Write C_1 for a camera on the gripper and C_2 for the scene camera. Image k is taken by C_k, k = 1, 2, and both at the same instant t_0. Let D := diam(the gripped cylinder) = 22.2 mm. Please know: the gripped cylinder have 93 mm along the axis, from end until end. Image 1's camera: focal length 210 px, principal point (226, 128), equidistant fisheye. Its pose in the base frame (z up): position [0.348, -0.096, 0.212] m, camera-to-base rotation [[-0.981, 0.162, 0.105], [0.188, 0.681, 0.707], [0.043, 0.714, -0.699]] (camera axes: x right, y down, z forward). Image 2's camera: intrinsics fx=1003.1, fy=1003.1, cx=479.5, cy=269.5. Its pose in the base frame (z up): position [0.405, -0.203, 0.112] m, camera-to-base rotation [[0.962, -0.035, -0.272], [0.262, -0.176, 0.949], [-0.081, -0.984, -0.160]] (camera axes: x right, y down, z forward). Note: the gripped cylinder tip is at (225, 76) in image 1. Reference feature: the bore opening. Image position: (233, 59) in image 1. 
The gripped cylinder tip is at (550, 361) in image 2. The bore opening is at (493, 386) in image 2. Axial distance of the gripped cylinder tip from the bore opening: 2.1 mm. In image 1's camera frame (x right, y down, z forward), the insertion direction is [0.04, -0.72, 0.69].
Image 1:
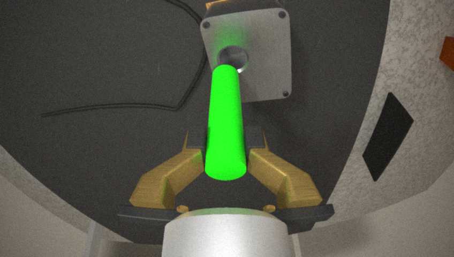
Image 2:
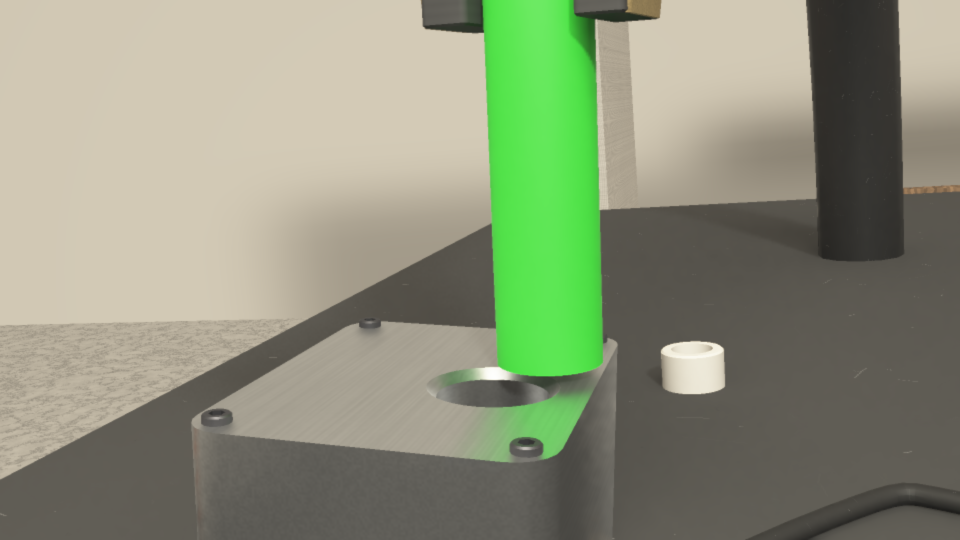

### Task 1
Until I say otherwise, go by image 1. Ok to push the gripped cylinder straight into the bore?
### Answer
Not yet. Swing the gripped cylinder's back end 3° left, pivoting on its tip. Move the gripped cylinder 6 mm right and 15 mm toward the camera. Then slide it straight in.

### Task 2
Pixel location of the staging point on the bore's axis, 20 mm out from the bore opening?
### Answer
(232, 72)

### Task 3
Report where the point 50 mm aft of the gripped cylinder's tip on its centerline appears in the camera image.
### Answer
(225, 115)

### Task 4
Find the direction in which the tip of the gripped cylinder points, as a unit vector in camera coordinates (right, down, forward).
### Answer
[-0.01, -0.72, 0.69]

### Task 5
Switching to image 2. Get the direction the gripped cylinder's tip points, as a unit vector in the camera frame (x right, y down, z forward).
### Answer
[0.04, 0.99, 0.16]

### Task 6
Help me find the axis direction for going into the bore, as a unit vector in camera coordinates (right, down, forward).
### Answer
[0.00, 0.98, 0.18]

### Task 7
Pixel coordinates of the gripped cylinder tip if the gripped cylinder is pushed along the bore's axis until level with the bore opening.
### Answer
(549, 371)

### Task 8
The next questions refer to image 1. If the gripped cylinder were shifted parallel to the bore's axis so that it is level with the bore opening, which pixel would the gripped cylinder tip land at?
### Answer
(225, 74)

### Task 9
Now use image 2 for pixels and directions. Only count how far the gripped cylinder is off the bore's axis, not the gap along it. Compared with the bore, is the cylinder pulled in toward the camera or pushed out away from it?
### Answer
Pushed out

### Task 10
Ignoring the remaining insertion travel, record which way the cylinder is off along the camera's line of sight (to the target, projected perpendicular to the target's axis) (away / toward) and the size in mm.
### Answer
Away, 11 mm
